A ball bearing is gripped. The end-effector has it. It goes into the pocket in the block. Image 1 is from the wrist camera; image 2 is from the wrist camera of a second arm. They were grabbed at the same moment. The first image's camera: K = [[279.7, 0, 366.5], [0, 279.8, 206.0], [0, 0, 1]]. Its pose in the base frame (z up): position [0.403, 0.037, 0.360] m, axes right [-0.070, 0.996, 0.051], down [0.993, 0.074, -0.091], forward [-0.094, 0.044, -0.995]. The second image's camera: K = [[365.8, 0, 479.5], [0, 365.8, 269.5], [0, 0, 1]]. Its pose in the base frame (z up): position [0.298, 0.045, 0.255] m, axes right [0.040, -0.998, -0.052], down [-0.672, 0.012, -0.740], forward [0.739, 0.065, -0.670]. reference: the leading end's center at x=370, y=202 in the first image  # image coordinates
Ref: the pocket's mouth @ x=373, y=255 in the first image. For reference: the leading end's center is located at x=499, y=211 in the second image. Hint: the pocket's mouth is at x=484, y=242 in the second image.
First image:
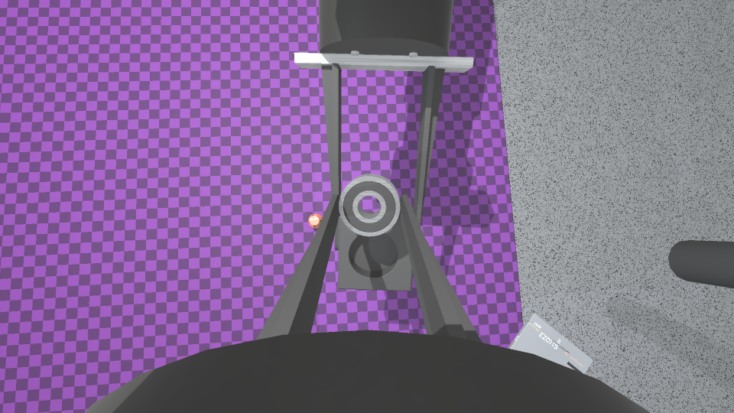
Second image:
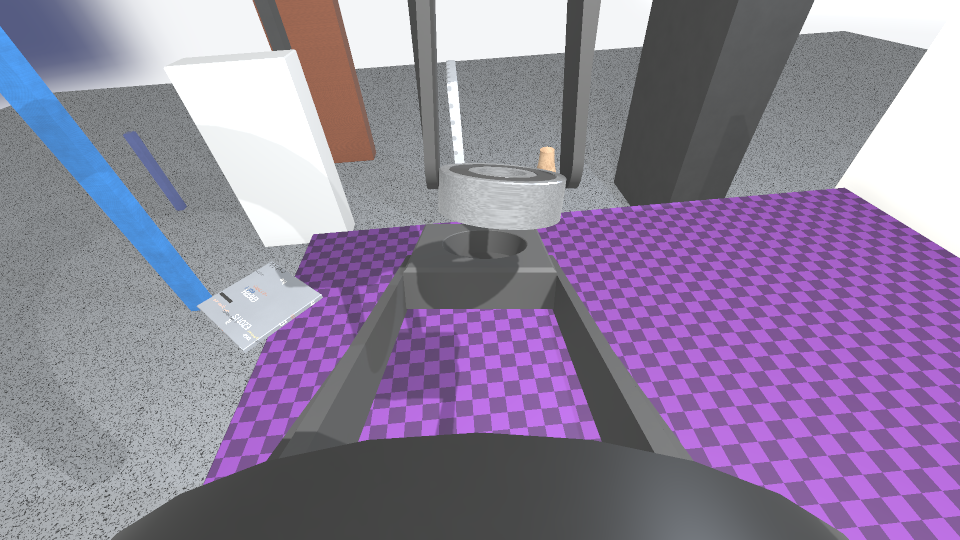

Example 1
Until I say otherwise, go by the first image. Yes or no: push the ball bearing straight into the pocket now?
No. Swing the ball bearing's back end 3.8° to the right, pivoting on its leading end. Move the ball bearing 1 mm to the right and 43 mm away from the viewer. Then push it straight in.
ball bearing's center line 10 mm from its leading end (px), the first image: x=369, y=206
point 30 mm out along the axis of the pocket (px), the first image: x=374, y=274
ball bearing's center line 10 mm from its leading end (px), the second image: x=502, y=175
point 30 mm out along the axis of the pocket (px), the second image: x=484, y=168
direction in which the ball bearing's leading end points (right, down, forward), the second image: [-0.07, 0.92, 0.39]
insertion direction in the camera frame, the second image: [0.00, 0.91, 0.41]
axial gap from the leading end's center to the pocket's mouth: 25 mm
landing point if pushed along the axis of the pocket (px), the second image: x=497, y=289
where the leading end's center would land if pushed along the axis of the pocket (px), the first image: x=370, y=195
